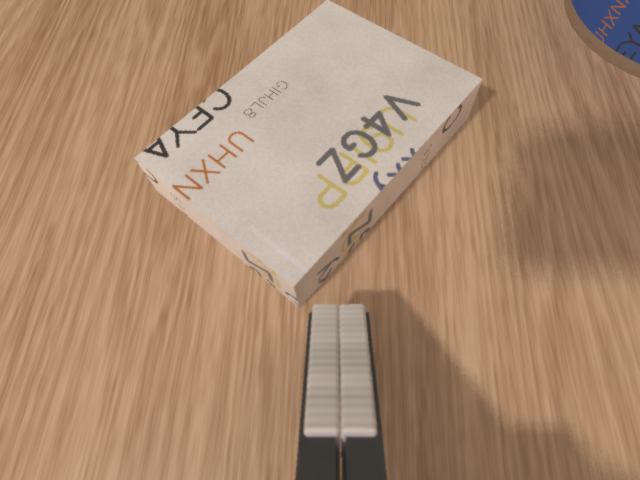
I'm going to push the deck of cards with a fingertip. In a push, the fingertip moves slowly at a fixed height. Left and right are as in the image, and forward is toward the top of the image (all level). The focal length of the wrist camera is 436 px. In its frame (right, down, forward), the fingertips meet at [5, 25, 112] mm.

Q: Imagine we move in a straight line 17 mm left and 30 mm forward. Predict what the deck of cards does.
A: It slides, and turns clockwise by about 20° (seen from above).

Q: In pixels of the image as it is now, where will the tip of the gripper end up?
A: [278, 233]
